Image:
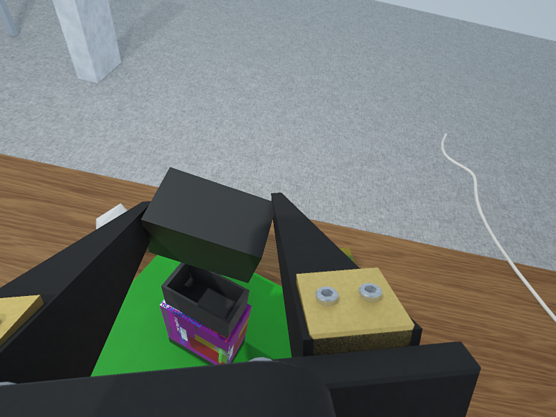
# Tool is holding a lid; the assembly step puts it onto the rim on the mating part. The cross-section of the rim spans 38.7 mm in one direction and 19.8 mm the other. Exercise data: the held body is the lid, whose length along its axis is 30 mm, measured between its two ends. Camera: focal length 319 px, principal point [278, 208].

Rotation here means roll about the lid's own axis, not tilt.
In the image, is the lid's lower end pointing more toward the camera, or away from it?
Away

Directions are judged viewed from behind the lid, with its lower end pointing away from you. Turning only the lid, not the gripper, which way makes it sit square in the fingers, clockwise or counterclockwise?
Counterclockwise

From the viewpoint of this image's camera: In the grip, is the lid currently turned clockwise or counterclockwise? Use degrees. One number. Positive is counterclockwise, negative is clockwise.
-19

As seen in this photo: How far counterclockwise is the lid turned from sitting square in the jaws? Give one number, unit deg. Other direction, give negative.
-19

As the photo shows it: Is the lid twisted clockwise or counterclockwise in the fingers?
Clockwise
